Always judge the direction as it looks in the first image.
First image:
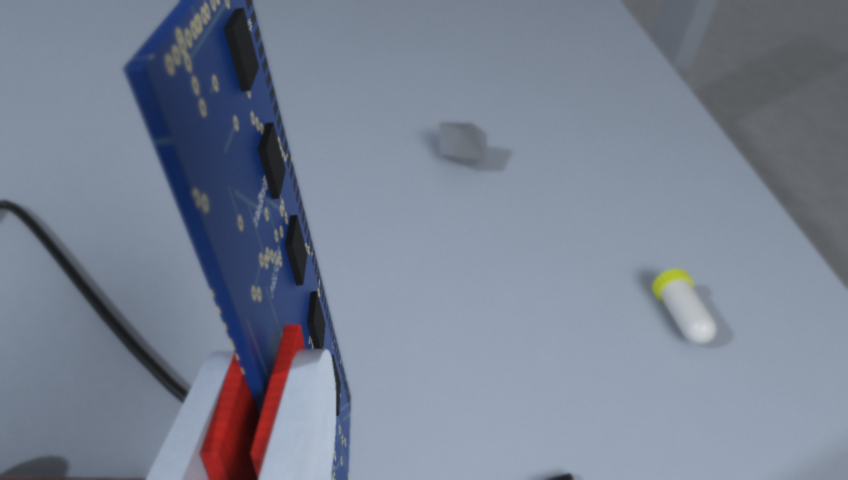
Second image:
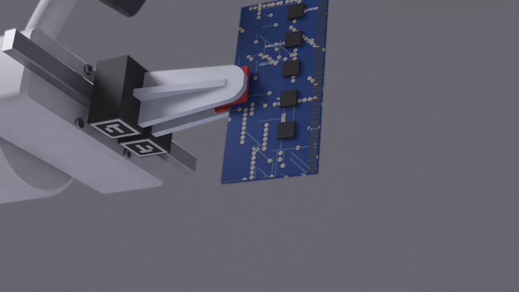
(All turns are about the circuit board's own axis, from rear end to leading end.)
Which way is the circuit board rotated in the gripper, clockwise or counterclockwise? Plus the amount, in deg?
4 degrees counterclockwise
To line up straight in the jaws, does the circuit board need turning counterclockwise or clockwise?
Clockwise
